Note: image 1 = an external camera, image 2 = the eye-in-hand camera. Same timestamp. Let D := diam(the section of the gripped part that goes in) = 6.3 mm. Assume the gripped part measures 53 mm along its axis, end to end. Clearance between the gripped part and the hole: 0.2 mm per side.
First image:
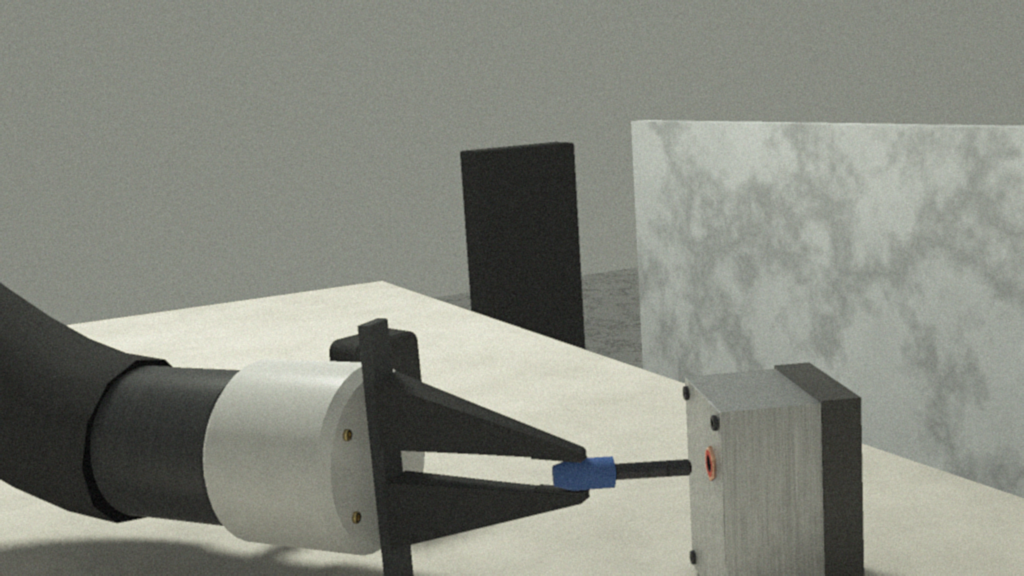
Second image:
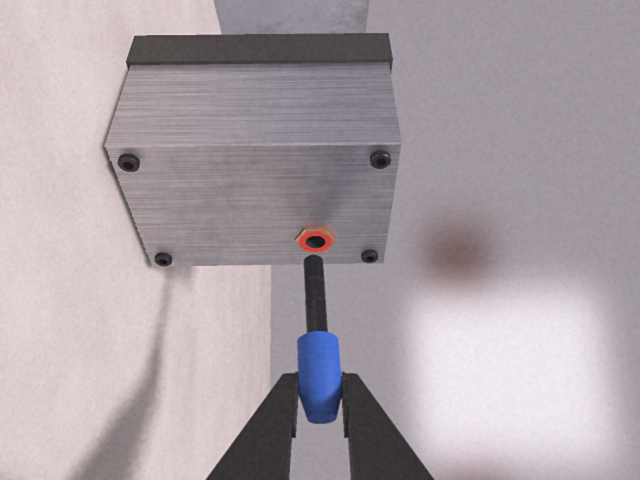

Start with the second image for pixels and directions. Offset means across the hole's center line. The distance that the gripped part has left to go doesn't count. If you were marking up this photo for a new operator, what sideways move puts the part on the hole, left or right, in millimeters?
Right, 0.8 mm

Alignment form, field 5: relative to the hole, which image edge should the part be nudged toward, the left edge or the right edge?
Right edge

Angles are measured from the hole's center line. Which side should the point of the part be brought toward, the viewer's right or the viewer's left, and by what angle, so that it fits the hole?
The viewer's right, 2°

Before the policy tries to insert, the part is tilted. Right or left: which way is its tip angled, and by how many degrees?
Left, 2 degrees

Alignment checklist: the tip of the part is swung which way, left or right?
left
